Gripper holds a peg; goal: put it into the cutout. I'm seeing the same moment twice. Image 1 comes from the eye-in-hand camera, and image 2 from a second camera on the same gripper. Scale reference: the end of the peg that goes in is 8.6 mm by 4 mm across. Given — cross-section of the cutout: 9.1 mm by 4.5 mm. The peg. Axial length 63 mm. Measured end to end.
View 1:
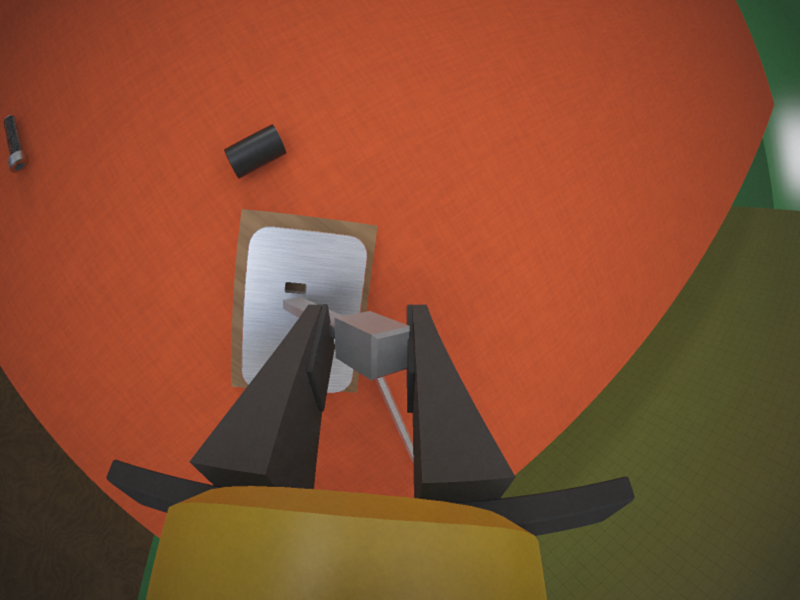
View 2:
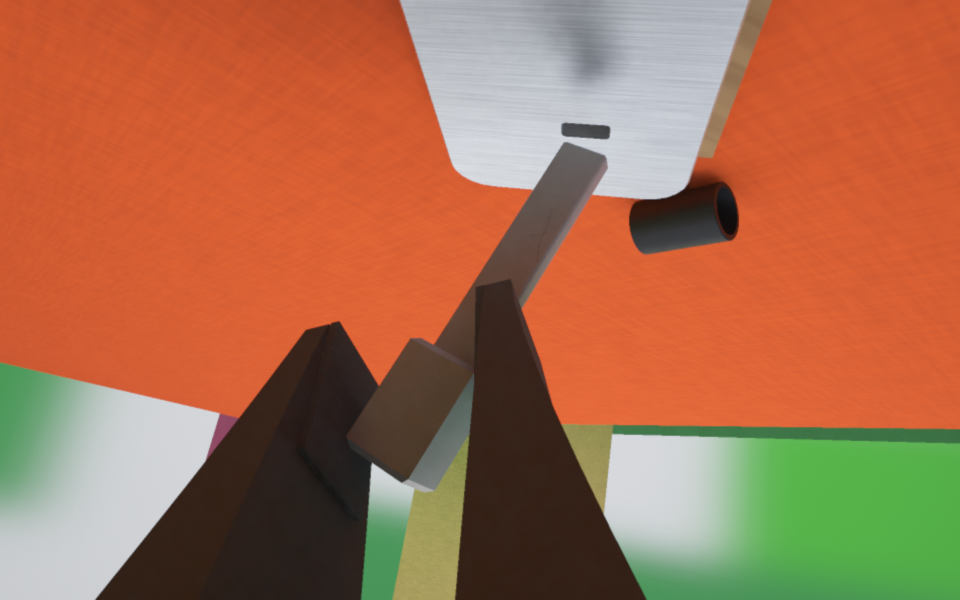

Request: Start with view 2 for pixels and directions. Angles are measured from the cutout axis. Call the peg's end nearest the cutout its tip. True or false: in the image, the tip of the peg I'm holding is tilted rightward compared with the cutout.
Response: True

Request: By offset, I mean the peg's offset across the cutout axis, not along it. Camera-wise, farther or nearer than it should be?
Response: Nearer

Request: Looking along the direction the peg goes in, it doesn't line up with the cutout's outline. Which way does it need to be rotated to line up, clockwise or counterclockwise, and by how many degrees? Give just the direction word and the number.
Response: clockwise 7.9

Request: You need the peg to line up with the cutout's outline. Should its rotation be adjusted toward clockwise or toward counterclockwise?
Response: It should be adjusted toward clockwise.

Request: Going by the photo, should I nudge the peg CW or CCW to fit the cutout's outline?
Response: Nudge it 7.9° CW.

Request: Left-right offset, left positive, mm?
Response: -0.8 mm

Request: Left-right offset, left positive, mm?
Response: -0.8 mm
